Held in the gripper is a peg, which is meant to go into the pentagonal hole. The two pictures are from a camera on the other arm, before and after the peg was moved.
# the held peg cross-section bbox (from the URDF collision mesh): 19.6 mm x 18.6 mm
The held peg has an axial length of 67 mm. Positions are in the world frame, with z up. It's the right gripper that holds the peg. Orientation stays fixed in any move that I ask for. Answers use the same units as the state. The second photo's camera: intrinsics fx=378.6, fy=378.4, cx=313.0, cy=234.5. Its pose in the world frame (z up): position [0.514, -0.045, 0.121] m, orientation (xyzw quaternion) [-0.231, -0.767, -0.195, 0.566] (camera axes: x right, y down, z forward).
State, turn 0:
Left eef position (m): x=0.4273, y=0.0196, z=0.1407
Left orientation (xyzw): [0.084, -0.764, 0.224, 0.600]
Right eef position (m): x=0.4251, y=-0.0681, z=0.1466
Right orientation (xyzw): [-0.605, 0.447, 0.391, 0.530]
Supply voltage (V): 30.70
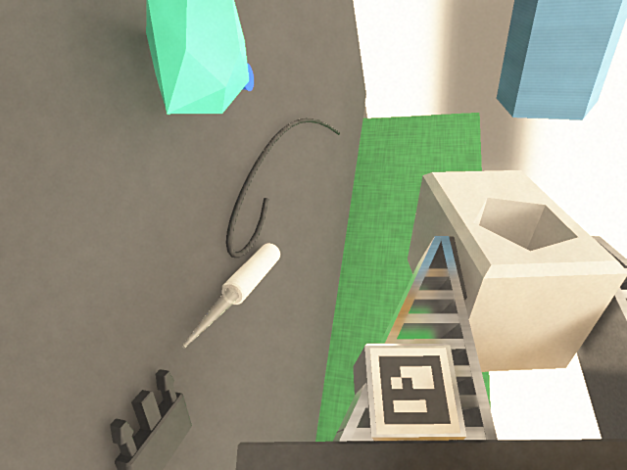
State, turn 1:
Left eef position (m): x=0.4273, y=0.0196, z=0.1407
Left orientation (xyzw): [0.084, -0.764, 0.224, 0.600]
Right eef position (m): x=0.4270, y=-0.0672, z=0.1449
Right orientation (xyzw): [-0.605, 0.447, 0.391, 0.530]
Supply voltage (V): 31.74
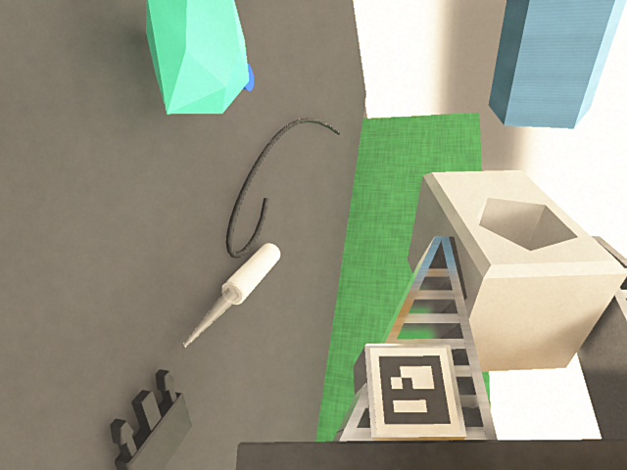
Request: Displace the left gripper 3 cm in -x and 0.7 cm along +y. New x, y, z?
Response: x=0.3973, y=0.0266, z=0.1407
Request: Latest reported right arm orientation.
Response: [-0.605, 0.447, 0.391, 0.530]
